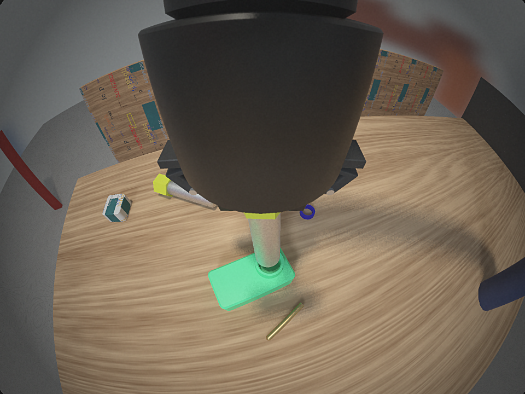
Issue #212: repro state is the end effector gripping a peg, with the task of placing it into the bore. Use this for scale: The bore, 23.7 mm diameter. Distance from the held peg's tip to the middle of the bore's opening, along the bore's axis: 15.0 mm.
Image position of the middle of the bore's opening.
x=269, y=261

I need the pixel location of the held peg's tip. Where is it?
x=267, y=257

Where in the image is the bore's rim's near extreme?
x=268, y=272

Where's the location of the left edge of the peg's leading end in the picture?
x=257, y=256

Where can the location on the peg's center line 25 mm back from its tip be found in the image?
x=266, y=244

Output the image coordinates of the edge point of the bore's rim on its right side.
x=280, y=262

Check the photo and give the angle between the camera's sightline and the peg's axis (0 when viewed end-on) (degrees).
27

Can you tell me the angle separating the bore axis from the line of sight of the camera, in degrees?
18

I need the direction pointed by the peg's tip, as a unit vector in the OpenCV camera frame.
[0.06, 0.69, 0.72]

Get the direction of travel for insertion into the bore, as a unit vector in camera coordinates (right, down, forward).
[0.00, 0.59, 0.81]

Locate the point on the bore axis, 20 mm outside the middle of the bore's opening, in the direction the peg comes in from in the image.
x=270, y=255

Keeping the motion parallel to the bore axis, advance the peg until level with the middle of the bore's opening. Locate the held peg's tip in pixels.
x=267, y=261

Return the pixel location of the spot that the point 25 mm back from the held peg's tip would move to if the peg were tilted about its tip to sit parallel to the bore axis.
x=268, y=247

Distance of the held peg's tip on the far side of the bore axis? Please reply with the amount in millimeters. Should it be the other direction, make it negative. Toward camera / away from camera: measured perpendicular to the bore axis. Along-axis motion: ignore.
-0.2

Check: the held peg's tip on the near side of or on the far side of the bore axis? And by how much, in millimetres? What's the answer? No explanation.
0.2 mm to the near side

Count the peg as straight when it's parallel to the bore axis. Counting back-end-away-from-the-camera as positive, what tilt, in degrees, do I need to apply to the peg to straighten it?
-7 degrees

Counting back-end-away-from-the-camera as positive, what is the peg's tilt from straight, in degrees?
7 degrees
